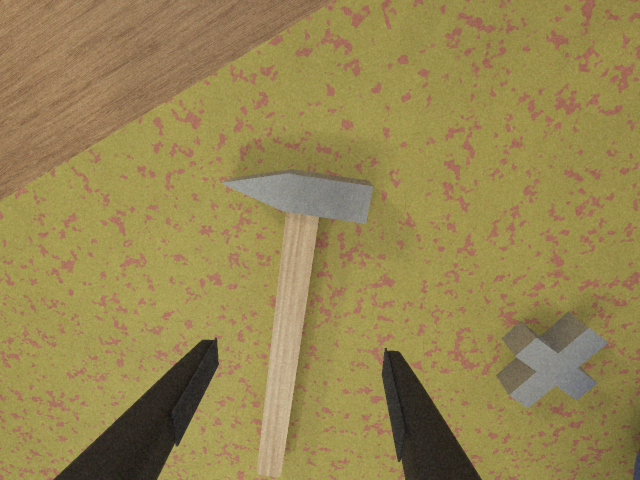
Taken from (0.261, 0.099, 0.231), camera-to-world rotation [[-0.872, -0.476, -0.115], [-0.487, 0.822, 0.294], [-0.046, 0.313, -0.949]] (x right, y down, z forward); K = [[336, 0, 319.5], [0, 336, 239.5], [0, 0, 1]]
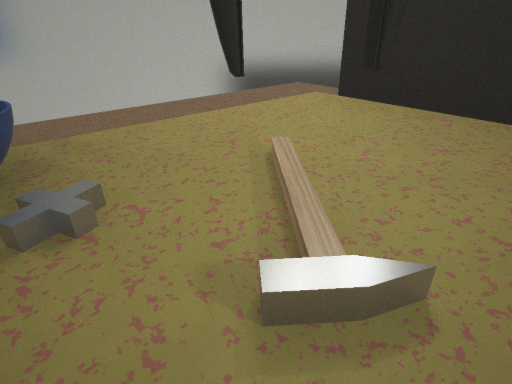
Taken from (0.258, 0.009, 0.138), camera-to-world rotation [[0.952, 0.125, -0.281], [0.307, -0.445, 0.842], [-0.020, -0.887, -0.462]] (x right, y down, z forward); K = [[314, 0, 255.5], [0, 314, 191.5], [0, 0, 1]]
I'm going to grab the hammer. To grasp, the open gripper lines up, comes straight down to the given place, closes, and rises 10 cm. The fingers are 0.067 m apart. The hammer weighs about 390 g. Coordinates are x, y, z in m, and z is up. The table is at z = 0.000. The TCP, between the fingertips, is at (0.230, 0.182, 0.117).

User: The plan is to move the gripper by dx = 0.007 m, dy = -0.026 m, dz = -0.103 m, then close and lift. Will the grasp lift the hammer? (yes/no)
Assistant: yes

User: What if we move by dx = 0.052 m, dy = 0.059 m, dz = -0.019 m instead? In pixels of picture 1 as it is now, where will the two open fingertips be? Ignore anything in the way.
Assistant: (89, 366) and (222, 375)

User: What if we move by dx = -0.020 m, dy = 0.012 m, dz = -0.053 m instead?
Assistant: (271, 323) and (389, 329)

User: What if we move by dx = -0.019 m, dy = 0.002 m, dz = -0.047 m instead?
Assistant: (275, 315) and (398, 322)

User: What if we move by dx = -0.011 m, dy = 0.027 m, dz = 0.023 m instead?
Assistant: (195, 457) and (377, 470)
